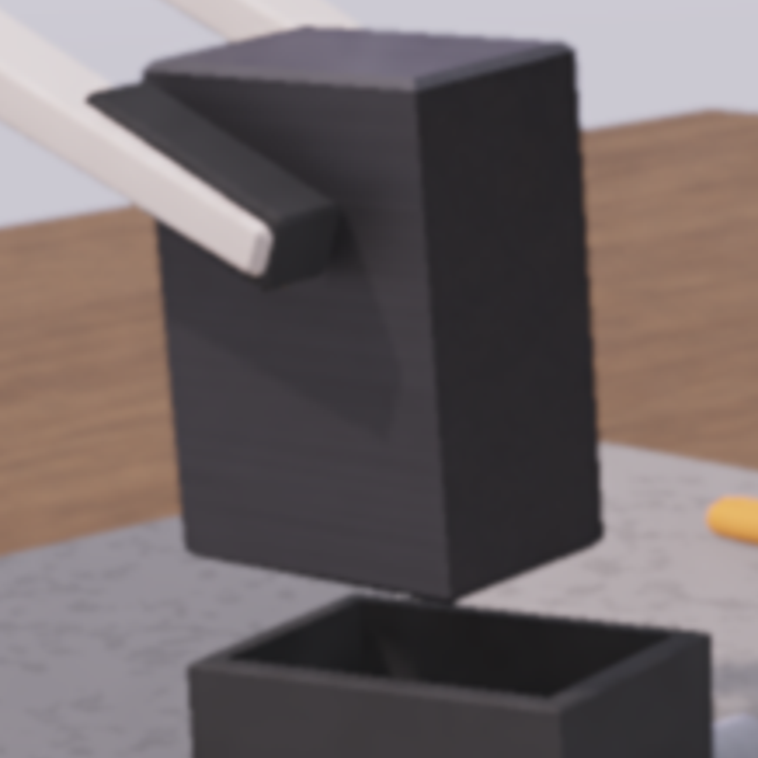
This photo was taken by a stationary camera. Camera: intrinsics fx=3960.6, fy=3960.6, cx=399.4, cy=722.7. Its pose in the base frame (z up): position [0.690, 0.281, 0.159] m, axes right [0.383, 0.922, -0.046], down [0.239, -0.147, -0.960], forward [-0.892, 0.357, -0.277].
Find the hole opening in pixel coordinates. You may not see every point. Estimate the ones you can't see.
[449, 646]
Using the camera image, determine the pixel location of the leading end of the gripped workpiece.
[393, 553]
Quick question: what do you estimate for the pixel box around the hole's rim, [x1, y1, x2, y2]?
[223, 599, 675, 698]
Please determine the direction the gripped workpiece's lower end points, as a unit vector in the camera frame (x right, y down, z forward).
[0.07, 0.95, 0.31]
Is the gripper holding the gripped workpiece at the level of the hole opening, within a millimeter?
No
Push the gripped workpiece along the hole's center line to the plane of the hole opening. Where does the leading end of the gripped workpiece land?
[398, 652]
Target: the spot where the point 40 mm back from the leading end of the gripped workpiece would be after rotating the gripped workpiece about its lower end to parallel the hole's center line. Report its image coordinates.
[373, 135]
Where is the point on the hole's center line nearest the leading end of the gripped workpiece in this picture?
[445, 548]
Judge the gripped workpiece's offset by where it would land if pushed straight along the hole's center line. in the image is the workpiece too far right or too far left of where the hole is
too far left
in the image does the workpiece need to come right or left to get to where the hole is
right
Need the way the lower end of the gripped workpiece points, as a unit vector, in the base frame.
[-0.03, 0.04, -1.00]
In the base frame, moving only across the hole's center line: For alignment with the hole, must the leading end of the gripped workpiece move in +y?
Yes
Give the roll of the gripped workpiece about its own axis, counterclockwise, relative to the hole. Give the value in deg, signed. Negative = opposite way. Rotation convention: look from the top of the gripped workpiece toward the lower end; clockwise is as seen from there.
-10
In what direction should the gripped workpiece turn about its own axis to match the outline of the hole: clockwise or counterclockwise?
Counterclockwise
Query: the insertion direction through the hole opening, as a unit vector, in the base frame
[0.00, 0.00, -1.00]
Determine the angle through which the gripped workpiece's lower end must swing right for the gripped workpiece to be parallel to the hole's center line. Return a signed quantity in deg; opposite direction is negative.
-1
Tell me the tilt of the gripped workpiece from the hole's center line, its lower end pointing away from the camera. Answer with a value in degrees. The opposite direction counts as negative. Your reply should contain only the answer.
2
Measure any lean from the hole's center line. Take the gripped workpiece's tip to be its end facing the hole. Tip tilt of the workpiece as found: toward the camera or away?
As found, the tip is tilted 2° away from the camera.
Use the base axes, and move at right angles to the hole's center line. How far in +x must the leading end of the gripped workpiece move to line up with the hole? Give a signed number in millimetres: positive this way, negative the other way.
0.9
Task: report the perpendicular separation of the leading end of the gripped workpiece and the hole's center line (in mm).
5.1 mm
